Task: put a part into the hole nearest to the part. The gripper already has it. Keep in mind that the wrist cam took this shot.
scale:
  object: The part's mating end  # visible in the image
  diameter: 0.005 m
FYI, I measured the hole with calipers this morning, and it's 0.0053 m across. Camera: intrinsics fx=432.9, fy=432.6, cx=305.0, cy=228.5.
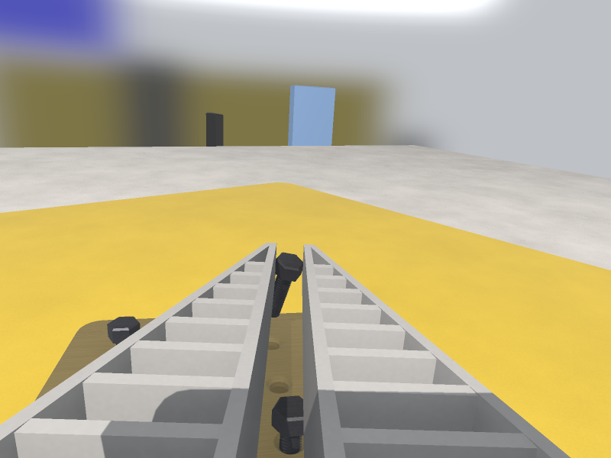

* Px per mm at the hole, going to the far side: 1.7
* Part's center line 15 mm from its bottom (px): [285, 275]
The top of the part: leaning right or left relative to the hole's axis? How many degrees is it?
Right, 14 degrees
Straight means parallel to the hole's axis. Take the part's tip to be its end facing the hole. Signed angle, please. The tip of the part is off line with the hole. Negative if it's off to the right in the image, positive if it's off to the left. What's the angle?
14°
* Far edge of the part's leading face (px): [272, 307]
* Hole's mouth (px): [271, 343]
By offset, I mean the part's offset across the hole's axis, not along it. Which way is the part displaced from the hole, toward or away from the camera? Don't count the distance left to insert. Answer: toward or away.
away
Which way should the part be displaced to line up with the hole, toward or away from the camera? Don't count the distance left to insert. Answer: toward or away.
toward
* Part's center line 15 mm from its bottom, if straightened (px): [273, 268]
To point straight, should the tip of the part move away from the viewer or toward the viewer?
toward
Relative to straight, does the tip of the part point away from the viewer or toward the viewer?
away
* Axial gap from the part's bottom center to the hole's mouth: 0.009 m
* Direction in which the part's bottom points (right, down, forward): [-0.30, 0.82, 0.49]
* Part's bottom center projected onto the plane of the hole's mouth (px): [271, 338]
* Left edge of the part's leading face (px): [264, 310]
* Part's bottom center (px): [272, 312]
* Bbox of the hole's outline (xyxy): [263, 338, 279, 347]
